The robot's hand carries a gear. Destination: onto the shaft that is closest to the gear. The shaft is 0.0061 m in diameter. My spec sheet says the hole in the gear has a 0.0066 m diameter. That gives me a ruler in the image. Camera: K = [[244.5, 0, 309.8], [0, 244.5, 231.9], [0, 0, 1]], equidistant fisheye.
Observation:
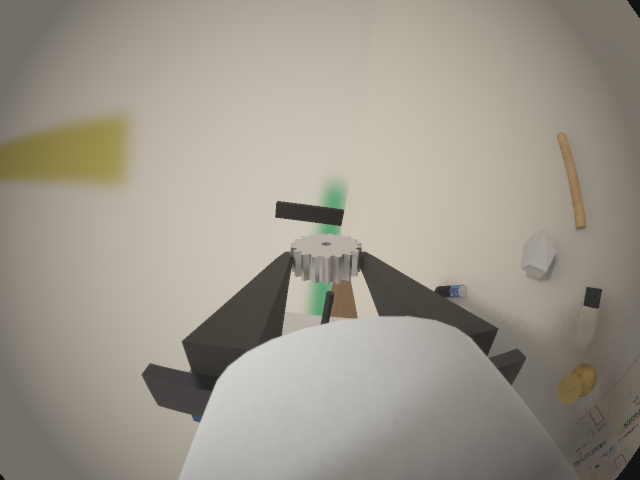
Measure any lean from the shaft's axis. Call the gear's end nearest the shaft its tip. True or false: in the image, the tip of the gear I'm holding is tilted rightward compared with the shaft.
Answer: True

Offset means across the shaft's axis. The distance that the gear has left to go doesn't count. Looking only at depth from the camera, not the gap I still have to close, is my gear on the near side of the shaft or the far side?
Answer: It's on the near side.

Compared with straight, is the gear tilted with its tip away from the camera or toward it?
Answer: It's tilted with its tip away from the camera.

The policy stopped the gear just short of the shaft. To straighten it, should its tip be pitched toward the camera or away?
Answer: Its tip should be pitched toward the camera.

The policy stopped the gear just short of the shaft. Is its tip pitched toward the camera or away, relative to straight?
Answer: Its tip is pitched away from the camera.

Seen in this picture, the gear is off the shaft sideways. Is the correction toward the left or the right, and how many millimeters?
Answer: Toward the right, 6 mm

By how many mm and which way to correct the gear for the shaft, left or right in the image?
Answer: 6 mm right
